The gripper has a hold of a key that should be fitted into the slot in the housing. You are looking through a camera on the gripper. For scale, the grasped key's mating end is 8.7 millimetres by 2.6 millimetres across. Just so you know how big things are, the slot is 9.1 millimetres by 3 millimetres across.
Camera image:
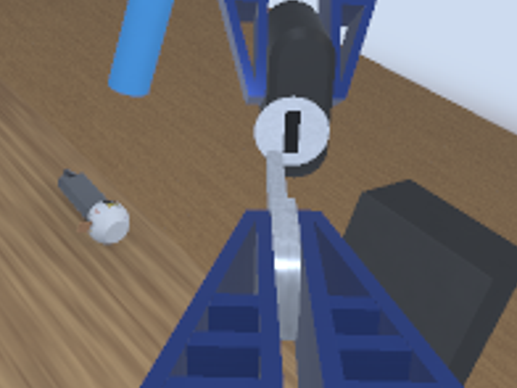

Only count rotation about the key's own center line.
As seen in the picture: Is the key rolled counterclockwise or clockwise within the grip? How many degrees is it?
Clockwise, 0.1 deg
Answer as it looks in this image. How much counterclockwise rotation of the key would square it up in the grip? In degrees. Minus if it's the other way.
0.1
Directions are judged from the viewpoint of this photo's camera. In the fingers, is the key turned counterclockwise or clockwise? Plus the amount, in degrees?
Clockwise, 0.1 deg
